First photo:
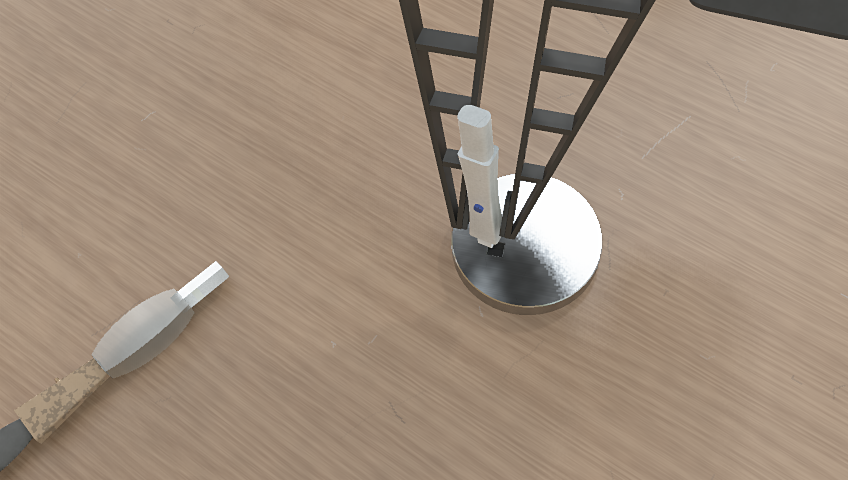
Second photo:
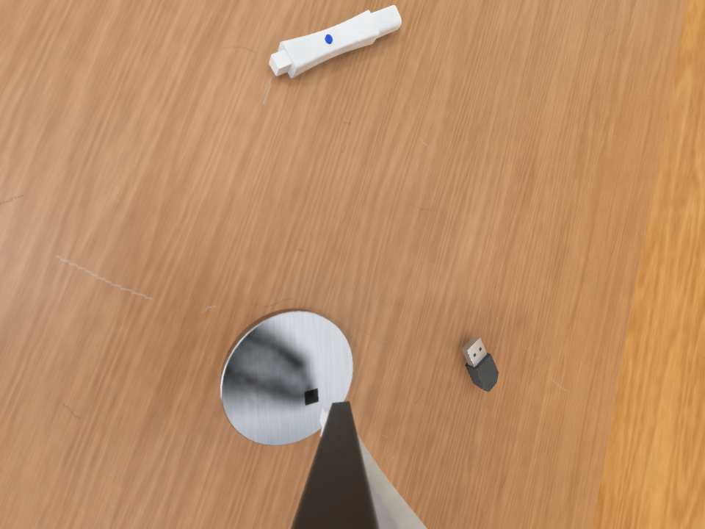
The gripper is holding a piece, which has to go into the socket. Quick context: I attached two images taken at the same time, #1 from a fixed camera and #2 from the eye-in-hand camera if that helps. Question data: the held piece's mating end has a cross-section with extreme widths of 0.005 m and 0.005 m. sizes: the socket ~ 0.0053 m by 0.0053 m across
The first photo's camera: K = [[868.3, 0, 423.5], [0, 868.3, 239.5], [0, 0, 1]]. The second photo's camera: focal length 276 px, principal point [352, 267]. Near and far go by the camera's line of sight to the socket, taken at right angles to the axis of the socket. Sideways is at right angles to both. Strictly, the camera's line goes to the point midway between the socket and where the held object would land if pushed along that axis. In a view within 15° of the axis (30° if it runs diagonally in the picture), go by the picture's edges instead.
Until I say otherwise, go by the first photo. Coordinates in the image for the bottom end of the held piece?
[488, 239]
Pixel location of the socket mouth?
[495, 248]
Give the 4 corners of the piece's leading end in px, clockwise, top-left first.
[484, 231], [498, 236], [491, 248], [478, 243]
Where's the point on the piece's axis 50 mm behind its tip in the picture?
[478, 152]
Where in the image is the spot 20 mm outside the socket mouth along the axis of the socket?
[496, 221]
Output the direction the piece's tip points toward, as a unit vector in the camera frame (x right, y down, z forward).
[0.12, 0.49, 0.87]
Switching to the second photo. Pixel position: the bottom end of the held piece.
[326, 413]
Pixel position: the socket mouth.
[311, 396]
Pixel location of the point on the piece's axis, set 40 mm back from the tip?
[384, 510]
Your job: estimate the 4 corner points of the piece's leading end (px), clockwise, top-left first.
[322, 407], [334, 406], [331, 419], [319, 420]
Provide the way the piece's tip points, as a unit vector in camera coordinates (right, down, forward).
[-0.43, -0.10, 0.90]
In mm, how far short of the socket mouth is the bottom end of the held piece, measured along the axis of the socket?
10.4 mm
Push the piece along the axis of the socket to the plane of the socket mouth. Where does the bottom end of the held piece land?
[317, 400]
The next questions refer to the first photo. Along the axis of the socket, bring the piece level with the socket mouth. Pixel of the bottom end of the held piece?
[487, 253]
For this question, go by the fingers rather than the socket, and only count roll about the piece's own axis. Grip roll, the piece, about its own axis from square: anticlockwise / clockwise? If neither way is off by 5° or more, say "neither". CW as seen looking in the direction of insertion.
Clockwise
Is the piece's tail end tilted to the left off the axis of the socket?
Yes
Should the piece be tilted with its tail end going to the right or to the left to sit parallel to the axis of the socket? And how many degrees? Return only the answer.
Right, 4°
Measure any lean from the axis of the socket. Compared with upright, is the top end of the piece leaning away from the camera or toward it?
away
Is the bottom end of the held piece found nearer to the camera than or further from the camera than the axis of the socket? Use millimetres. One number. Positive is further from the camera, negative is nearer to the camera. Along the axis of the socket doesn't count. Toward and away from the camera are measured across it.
-1.9
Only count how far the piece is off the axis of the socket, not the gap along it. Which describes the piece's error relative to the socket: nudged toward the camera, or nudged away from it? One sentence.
It's nudged toward the camera.
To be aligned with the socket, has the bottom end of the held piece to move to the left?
No
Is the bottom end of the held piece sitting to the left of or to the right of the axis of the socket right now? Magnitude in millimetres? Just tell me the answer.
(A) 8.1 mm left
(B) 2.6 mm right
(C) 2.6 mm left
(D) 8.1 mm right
C
